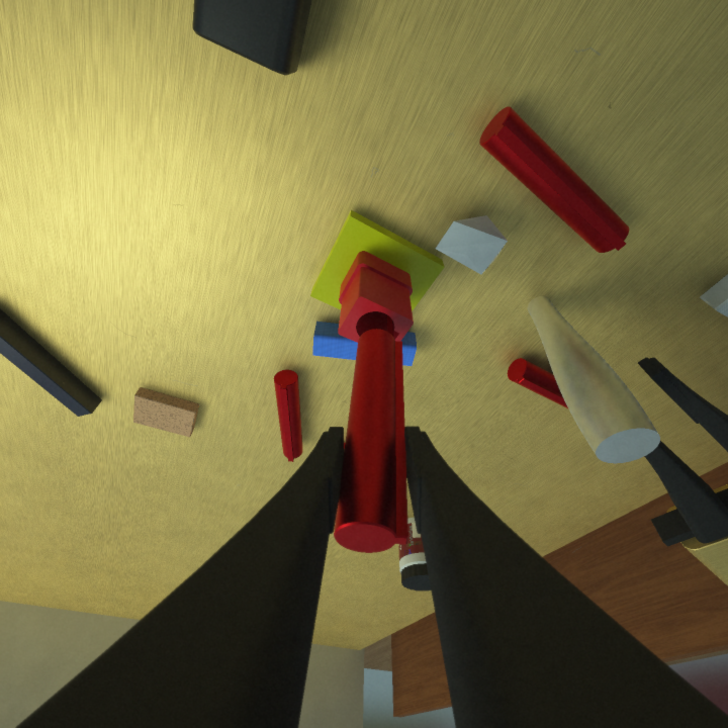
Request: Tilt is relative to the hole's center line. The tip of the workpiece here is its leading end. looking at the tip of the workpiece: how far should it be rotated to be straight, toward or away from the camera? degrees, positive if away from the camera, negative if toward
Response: -2°

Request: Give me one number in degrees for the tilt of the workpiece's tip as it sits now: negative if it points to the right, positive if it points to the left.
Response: -2°

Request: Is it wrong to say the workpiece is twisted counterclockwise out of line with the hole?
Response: No

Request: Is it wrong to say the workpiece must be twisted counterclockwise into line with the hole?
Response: Yes
